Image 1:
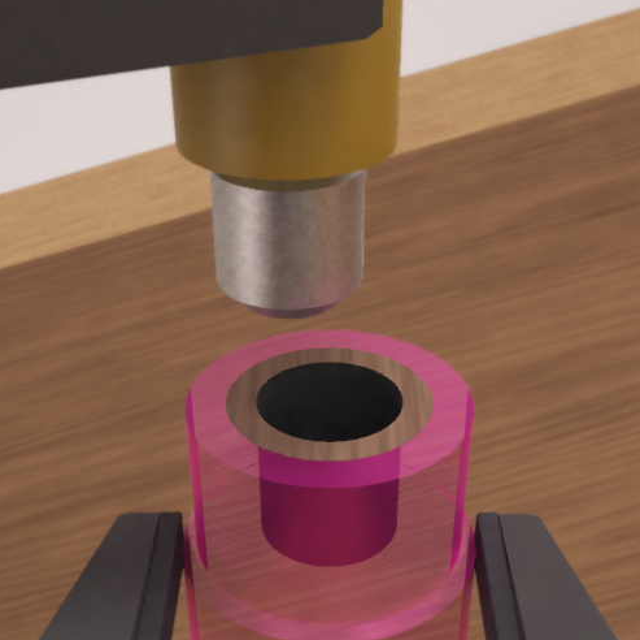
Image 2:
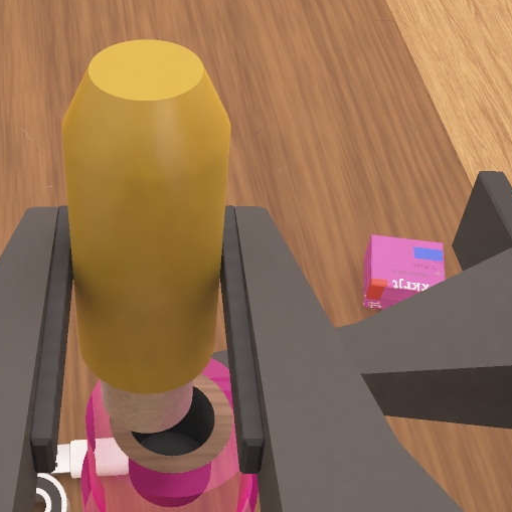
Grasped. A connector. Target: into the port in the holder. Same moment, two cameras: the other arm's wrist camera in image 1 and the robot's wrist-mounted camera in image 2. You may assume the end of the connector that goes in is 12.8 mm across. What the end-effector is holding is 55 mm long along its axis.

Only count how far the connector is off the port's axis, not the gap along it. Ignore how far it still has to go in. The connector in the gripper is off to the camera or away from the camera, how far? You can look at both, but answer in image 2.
To the camera, 4 mm.

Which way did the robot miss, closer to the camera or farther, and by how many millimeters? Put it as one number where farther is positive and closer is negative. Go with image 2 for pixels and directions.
-4 mm

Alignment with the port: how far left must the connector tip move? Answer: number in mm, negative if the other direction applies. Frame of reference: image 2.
-4

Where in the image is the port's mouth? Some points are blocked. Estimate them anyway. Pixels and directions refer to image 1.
[329, 400]

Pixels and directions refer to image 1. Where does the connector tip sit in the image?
[290, 294]

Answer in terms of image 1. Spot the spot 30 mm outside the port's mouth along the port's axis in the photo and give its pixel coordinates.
[330, 58]

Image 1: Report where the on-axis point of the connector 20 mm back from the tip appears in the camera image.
[285, 63]

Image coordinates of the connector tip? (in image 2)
[146, 401]

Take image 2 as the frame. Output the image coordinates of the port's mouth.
[170, 416]

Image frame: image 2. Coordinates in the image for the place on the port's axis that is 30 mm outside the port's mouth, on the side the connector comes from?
[174, 277]

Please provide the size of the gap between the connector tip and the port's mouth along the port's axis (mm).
9 mm

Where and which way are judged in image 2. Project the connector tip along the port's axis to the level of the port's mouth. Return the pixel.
[147, 437]

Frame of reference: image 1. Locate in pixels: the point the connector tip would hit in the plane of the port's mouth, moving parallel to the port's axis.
[291, 378]
